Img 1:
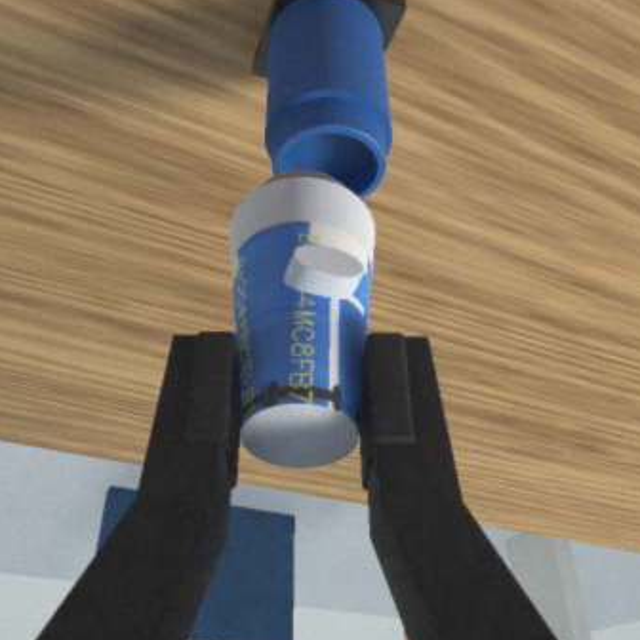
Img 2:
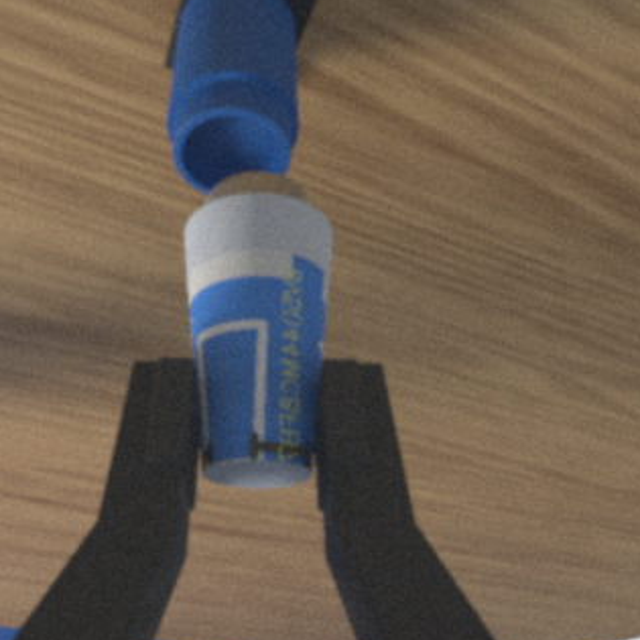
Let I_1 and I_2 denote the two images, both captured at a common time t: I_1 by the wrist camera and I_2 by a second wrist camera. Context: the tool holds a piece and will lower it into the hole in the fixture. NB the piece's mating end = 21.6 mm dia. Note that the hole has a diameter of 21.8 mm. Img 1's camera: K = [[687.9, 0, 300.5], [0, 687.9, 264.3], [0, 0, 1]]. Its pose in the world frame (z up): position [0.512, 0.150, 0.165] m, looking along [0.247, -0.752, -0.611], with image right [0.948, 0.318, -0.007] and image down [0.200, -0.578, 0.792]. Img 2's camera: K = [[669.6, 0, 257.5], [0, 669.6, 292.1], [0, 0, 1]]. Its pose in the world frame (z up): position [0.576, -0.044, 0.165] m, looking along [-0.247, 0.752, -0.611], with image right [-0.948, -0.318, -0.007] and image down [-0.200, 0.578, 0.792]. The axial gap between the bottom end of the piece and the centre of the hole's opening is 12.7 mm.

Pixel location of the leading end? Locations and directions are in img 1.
[302, 208]
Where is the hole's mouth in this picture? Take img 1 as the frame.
[329, 170]
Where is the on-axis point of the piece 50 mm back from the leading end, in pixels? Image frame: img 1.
[299, 409]
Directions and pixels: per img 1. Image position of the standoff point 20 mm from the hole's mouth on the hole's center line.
[330, 238]
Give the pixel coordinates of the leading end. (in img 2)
[258, 203]
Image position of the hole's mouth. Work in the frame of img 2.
[231, 157]
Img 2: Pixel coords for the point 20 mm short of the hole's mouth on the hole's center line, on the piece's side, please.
[228, 225]
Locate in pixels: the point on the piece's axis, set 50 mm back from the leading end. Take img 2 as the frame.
[257, 444]
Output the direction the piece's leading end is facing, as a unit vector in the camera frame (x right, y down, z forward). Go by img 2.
[0.00, -0.87, 0.49]
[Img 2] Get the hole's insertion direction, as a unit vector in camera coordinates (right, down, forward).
[0.01, -0.79, 0.61]
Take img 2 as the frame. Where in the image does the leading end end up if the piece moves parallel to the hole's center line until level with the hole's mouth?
[258, 161]
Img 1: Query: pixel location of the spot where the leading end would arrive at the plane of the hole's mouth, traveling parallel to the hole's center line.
[302, 166]
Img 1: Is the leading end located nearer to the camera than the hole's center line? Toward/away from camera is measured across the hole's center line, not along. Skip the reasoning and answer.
Yes
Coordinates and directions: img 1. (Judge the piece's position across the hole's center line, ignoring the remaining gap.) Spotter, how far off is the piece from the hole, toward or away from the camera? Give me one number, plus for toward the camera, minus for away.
+1.4 mm
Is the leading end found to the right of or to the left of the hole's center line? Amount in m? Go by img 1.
Left, 0.0058 m
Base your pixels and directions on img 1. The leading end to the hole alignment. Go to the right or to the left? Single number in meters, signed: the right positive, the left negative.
0.0058
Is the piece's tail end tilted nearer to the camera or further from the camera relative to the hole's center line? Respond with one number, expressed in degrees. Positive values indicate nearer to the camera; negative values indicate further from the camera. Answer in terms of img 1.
8.3
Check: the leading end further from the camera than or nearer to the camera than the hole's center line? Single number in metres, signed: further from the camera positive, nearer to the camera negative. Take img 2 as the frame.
0.0010
